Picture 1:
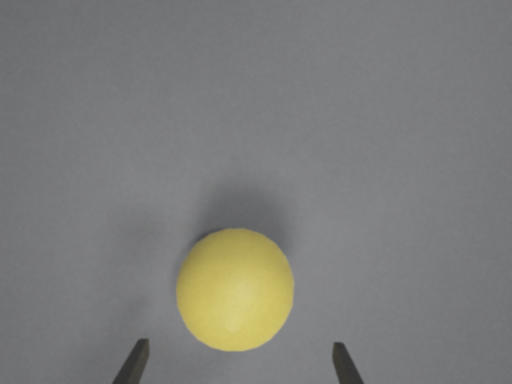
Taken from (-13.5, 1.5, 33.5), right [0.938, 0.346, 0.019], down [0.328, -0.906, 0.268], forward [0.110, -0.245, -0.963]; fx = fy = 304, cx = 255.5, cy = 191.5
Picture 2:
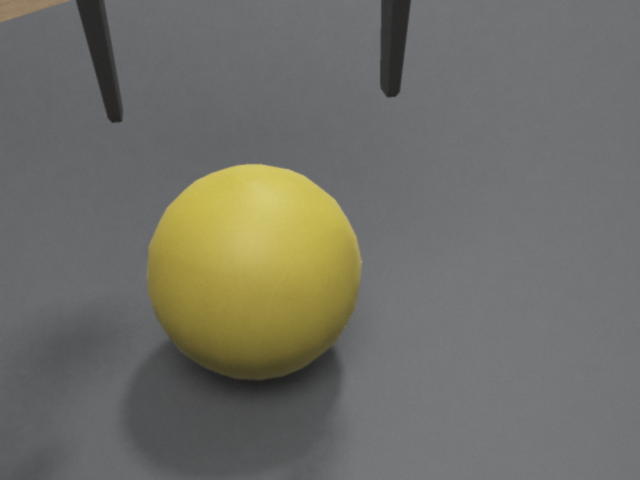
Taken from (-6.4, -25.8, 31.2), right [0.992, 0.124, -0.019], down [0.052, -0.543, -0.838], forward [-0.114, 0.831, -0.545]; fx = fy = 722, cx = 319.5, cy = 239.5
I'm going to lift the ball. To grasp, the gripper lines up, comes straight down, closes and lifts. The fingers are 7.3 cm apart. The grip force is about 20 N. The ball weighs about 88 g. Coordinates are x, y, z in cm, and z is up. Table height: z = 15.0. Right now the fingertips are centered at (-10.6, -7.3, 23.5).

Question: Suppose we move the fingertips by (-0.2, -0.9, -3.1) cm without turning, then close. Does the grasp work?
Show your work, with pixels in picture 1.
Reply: Open fingertips: (161, 312) and (306, 315)
Their height above the table: 5.4 cm
Way in: clear.
The fingers overlap it by 1.2 cm from their tips.
They meet a corner or a slope.
That's too steep for friction to hold.
Answer: No.

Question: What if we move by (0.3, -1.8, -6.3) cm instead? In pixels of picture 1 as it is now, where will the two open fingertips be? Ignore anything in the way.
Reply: (178, 292) and (298, 295)
